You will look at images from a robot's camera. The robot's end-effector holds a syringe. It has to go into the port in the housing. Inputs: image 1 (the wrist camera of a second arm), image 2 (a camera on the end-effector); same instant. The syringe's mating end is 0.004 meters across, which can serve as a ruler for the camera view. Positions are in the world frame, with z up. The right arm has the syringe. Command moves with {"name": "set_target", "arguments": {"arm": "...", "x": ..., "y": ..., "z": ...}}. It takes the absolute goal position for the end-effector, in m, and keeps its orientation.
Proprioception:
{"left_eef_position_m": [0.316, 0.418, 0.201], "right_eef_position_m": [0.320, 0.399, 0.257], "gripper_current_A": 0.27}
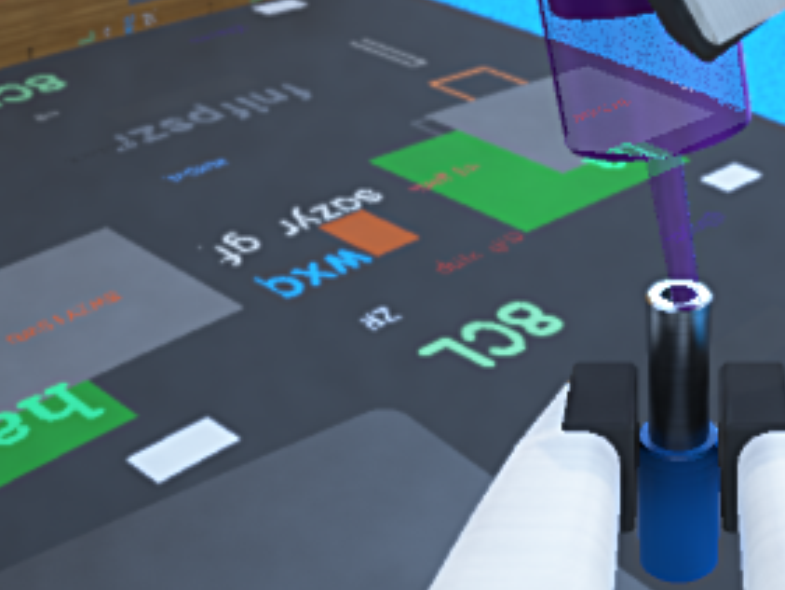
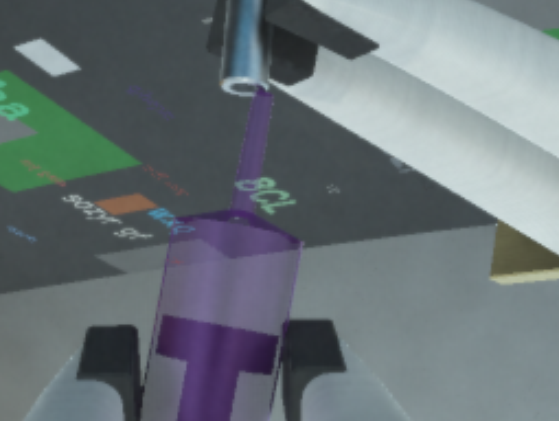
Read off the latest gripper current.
0.27 A

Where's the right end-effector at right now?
[0.320, 0.399, 0.257]

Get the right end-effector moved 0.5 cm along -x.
{"name": "set_target", "arguments": {"arm": "right", "x": 0.315, "y": 0.399, "z": 0.257}}
